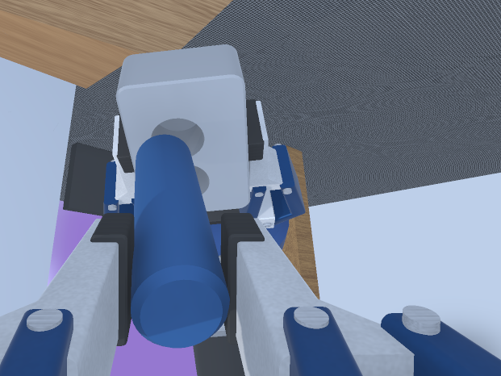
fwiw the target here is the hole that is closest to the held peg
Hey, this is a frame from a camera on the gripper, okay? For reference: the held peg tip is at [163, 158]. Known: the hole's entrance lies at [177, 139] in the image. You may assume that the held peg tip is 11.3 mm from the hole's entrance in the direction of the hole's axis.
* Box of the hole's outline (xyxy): [150, 118, 204, 159]
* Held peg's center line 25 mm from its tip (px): [167, 189]
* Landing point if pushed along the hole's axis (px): [164, 139]
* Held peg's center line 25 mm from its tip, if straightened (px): [161, 208]
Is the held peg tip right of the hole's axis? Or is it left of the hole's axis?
Left
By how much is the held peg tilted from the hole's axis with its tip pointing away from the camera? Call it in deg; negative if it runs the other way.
+18
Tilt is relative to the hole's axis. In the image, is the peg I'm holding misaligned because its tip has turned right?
No
